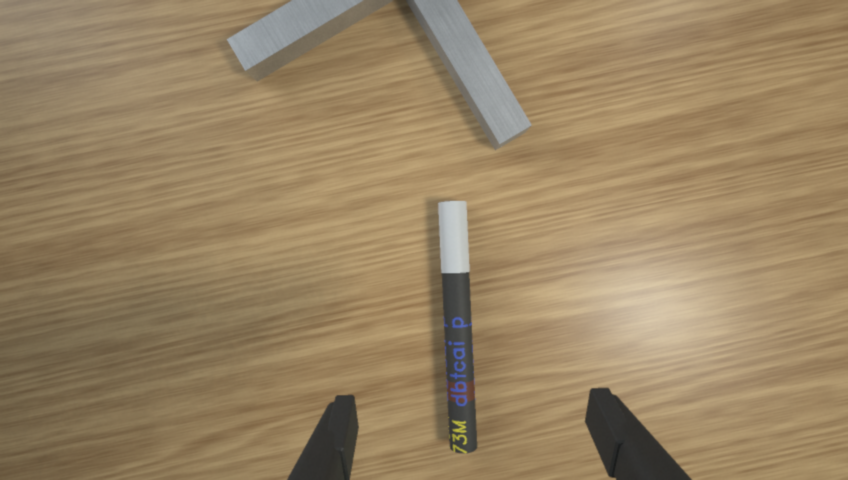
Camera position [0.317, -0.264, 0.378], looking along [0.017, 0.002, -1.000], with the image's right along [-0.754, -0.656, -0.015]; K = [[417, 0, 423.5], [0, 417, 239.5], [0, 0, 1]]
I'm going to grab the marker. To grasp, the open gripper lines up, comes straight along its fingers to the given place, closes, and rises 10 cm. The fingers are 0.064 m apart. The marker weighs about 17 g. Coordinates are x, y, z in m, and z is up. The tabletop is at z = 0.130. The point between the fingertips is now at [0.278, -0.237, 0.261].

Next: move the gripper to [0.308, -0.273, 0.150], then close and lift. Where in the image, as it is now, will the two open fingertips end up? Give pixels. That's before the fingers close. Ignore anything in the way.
[395, 243] and [512, 239]

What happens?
The fingers miss it, and close on air.
